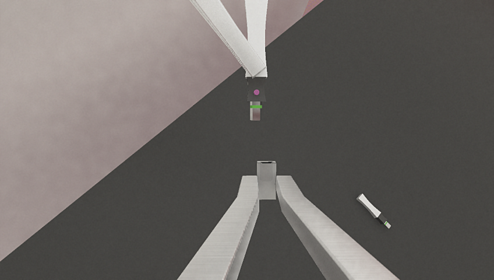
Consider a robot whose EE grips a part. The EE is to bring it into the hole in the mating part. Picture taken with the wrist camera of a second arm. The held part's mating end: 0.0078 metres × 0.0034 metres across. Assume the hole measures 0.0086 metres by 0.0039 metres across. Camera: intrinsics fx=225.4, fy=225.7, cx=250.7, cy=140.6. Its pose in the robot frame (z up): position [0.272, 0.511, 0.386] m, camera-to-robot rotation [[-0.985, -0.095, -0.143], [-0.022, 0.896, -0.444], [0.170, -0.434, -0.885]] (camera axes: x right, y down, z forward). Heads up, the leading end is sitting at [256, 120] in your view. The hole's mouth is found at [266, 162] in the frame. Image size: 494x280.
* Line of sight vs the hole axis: 75 degrees
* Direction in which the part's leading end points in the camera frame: [0.00, 0.99, 0.16]
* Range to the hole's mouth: 14.8 cm
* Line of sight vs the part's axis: 86 degrees
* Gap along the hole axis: 27 mm
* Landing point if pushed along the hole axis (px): [256, 160]
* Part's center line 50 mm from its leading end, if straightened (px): [256, 40]
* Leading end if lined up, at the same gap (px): [266, 121]

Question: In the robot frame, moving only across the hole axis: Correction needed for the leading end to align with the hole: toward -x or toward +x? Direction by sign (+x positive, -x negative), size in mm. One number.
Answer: -6

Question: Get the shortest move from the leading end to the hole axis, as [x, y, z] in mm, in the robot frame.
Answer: [-5.8, 3.6, 6.3]

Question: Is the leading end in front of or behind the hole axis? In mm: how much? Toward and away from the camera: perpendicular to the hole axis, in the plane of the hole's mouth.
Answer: Hard to tell from this view: somewhere between 2 mm behind and 13 mm behind. A closer look or another angle would help.

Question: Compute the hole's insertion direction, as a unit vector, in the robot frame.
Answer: [-0.12, 0.81, -0.57]

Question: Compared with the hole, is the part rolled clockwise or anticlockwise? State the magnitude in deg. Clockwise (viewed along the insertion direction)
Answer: Unclear from this view: probably between 18 degrees clockwise and 22 degrees anticlockwise. I'd look again from closer, or from another side.

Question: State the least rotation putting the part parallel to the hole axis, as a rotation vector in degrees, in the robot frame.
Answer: [0, 0, 0]
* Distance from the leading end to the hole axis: 9 mm
